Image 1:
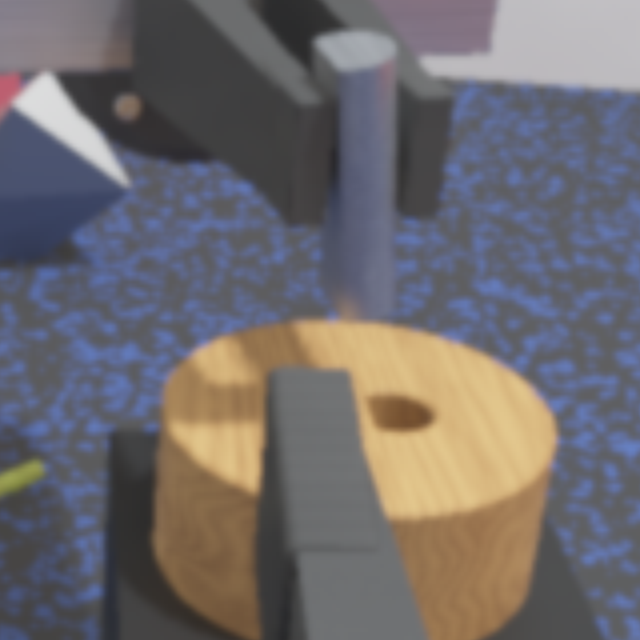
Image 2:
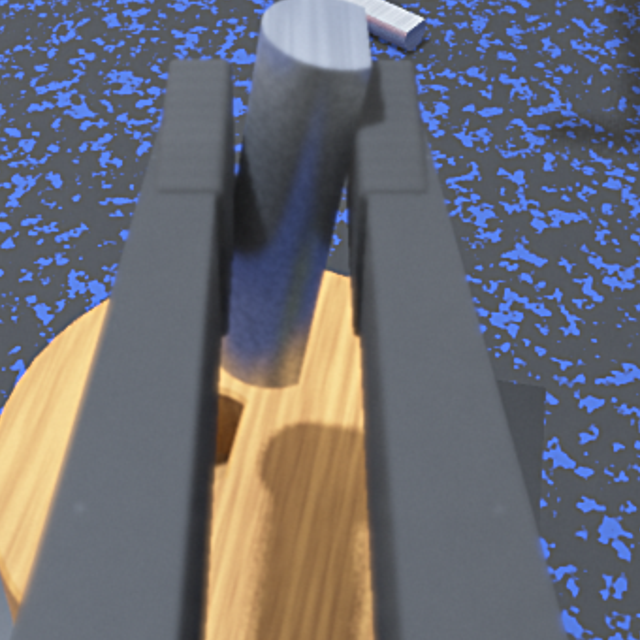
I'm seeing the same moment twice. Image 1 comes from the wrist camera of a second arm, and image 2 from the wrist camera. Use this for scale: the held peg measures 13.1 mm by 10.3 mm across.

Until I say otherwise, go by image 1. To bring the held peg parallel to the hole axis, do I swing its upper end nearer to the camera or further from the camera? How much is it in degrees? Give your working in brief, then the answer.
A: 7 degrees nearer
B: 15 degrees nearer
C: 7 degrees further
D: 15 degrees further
If it were straight, the held peg would be seen about 65° from end-on
It's seen about 58° from end-on
Its upper end leans 65 - 58 = 7° nearer to the camera, so its bottom points further from the camera
Final answer: C
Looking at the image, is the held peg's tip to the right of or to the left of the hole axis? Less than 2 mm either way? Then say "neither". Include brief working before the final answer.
Bottom at x=354, y=302, hole at x=393, y=410
Gap along the axis ≈ 19.5 mm
Pushed straight in, it lands at x=342, y=408
Its miss has a component of 50.8 px to the left
Scale that way ≈ 6.08 px/mm
Offset = 50.8 / 6.08 = 8.4 mm
Final answer: left
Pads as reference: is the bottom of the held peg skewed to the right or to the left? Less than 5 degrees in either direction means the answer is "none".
right
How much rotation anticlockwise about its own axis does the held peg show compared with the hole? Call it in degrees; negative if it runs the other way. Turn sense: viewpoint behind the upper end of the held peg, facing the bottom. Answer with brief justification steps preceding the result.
Across its bottom, its midline runs from x=324, y=308 to x=385, y=295
Matched to the hole, that would run from x=322, y=305 to x=386, y=298
So it's rolled about 11° anticlockwise
Final answer: +11
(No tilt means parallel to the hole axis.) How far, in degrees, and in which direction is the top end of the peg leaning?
6° to the left
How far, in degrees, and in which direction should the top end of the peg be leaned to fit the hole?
6° to the right
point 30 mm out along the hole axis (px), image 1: x=415, y=244
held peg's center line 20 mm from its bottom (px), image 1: x=352, y=191
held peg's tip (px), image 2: x=266, y=345
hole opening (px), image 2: x=203, y=432
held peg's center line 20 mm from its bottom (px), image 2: x=292, y=214
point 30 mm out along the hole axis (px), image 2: x=192, y=269
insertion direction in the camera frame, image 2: [-0.01, 0.77, 0.63]
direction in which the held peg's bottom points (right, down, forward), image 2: [-0.16, 0.81, 0.57]
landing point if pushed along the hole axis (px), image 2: x=268, y=446
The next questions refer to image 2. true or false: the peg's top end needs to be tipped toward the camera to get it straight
true
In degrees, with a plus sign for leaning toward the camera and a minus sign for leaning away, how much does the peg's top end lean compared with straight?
-4°
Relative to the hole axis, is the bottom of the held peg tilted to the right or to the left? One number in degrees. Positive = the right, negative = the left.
-9
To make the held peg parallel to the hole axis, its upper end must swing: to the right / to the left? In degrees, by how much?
9 degrees left
